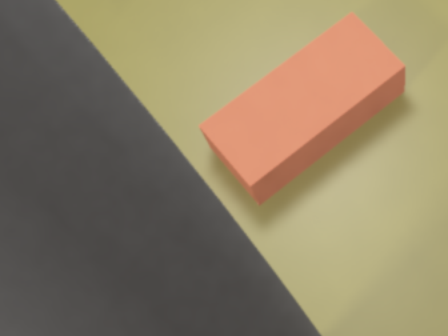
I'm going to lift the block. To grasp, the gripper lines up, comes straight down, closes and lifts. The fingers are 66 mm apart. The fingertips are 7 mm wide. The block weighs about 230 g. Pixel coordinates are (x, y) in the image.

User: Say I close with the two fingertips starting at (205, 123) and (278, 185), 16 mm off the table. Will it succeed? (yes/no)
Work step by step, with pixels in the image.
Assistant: Way in: clear.
The fingers overlap it by 22 mm from their tips.
Width at the pads: 54 mm
Once gripped, the pads press on it about 10° from head-on.
Weight: about 230 g
Center of mass: (306, 107), 51 mm horizontally from the middle of where it's gripped
The pads can hold that.
Answer: yes
